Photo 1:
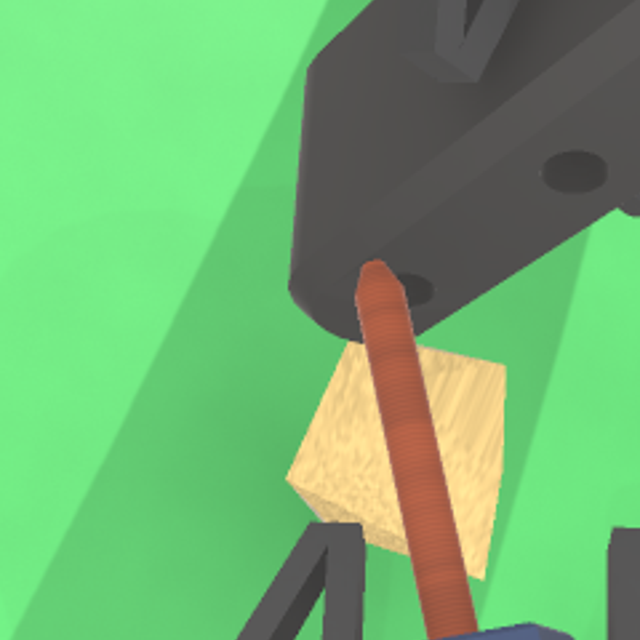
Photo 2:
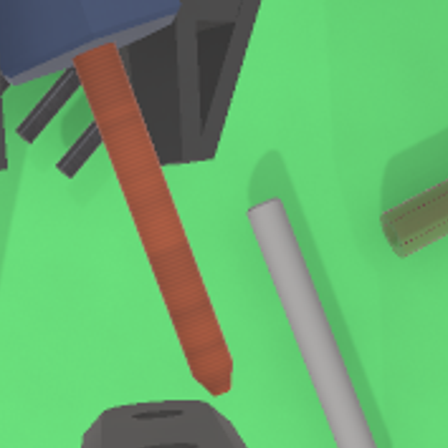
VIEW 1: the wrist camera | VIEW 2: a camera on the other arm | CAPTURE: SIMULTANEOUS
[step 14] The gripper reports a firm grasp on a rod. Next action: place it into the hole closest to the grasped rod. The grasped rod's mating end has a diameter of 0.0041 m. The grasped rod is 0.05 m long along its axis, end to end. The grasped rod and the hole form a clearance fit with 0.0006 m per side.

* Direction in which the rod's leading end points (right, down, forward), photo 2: [0.35, 0.90, 0.24]
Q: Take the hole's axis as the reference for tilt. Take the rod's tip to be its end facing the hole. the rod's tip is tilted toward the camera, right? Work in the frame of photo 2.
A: no
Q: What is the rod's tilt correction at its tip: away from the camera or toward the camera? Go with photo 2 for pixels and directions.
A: The tip needs 2.7° toward the camera.
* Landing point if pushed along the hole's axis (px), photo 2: (223, 414)
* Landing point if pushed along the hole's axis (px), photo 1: (374, 243)
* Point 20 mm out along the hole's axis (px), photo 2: (140, 204)
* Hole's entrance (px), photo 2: (158, 414)
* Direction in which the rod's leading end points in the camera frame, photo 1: [-0.21, -0.96, 0.20]
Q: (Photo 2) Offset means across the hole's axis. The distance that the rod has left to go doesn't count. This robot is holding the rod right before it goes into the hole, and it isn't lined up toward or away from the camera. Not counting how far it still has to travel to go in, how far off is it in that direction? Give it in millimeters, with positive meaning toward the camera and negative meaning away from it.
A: +4 mm
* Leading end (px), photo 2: (221, 392)
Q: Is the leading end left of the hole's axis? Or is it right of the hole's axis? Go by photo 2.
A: Right
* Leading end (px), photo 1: (373, 265)
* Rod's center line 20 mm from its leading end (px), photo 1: (423, 497)
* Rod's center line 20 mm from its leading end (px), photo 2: (145, 188)
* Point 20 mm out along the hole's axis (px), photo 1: (394, 501)
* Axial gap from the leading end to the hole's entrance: 2 mm
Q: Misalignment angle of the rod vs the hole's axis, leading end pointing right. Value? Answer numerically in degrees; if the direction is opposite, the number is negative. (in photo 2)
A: 16.1
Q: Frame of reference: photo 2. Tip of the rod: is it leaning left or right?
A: Right.
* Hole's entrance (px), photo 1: (405, 290)
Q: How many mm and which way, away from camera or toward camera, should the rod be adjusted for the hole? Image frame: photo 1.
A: 7 mm away from the camera.
